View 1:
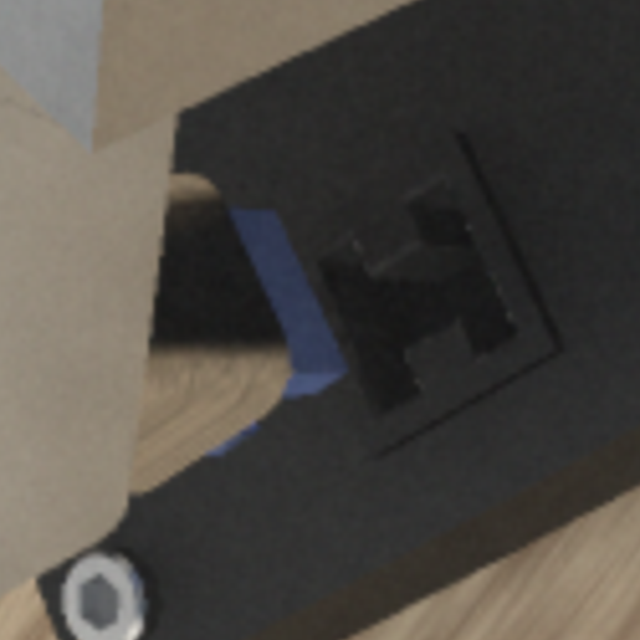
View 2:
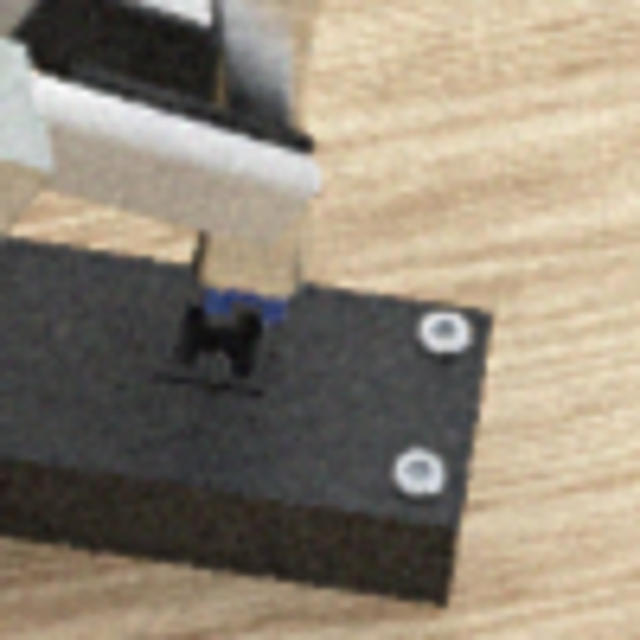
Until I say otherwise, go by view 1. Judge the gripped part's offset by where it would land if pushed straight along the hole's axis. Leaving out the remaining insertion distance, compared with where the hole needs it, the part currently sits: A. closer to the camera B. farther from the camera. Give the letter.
B
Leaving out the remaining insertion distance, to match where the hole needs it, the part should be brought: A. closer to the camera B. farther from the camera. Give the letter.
A
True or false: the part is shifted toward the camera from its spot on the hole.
False
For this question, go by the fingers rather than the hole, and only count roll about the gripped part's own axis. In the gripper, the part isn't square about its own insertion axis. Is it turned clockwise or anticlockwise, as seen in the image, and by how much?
clockwise, 22°
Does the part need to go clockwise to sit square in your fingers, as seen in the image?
No
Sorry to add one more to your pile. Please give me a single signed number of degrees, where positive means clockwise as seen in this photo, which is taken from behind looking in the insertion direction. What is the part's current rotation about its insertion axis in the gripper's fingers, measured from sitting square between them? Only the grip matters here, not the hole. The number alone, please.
22
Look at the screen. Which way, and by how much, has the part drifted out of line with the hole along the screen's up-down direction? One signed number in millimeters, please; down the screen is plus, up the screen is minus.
+2.1 mm
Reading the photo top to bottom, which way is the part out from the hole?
Toward the bottom
